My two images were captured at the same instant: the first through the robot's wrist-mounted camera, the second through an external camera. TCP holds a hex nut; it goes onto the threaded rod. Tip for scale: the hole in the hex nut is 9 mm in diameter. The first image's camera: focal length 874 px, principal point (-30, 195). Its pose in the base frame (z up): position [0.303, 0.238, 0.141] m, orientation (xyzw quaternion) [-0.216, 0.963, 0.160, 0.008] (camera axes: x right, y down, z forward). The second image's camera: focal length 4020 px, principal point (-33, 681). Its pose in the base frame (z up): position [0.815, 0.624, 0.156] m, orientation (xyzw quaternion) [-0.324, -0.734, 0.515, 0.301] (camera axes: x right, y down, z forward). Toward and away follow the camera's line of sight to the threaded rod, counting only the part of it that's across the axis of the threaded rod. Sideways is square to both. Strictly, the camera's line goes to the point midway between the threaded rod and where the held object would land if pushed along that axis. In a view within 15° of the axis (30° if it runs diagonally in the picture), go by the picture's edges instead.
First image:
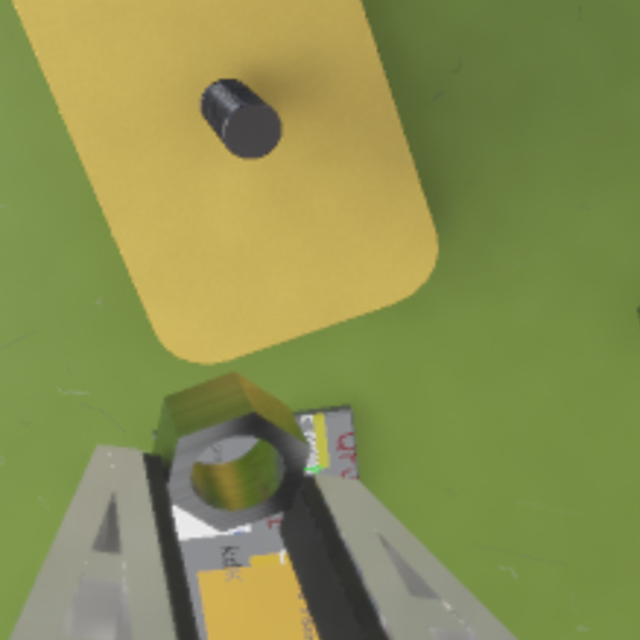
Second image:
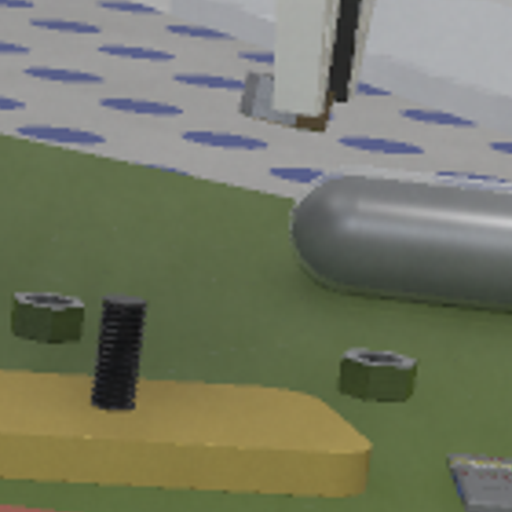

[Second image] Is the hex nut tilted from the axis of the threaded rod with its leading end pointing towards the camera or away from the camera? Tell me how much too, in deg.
Towards, 5°
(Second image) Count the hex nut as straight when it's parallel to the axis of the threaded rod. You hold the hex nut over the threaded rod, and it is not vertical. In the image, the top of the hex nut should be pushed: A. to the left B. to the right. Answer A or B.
A
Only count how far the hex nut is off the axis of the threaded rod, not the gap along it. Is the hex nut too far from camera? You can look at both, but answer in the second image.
No
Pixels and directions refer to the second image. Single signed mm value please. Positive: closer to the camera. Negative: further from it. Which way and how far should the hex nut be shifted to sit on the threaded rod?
-12
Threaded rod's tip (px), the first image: (252, 131)
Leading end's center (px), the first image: (218, 429)
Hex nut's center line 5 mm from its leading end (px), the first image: (232, 461)
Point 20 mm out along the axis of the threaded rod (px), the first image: (293, 174)
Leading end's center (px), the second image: (281, 122)
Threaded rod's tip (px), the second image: (125, 299)
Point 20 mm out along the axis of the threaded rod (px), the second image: (139, 181)
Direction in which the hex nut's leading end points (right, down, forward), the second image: [-0.22, 0.95, 0.22]
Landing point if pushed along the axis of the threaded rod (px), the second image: (254, 329)
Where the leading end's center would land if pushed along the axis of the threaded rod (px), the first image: (173, 293)
